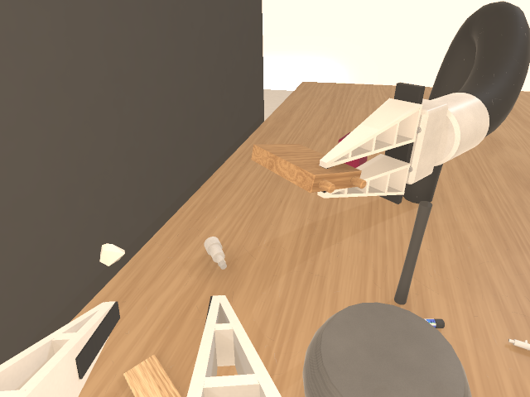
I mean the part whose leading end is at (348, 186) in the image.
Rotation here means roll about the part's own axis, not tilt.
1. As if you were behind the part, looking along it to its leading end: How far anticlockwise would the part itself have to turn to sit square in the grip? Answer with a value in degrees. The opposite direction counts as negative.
-13
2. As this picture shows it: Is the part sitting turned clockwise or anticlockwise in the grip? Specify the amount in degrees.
13 degrees clockwise
